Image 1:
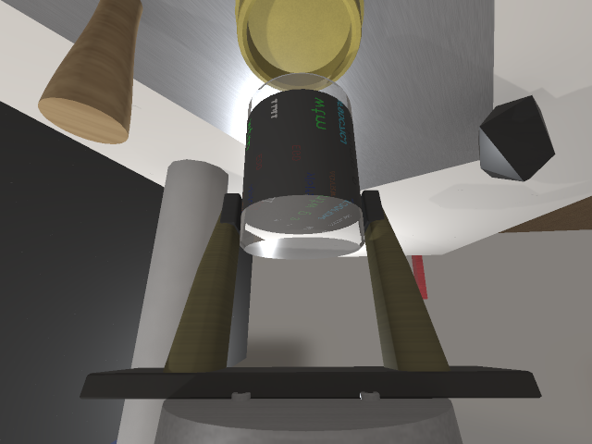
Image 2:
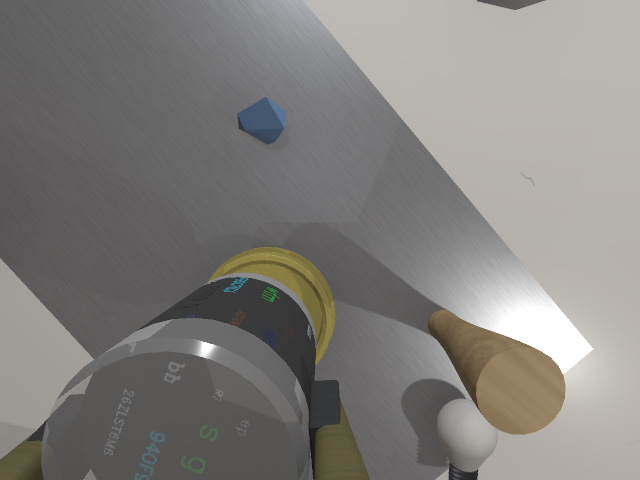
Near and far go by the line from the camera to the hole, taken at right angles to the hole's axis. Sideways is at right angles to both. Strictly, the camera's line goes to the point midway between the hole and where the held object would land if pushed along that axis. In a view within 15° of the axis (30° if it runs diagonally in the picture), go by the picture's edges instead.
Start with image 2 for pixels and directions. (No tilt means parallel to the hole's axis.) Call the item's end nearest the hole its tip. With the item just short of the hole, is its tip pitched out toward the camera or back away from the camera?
Out toward the camera
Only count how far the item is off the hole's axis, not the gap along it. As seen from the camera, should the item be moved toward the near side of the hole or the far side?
far
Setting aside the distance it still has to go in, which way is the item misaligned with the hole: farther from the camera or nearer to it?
Nearer
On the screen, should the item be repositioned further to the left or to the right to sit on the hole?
It should be repositioned further to the right.
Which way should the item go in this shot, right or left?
It should go right.
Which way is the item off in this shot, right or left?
It's off to the left.
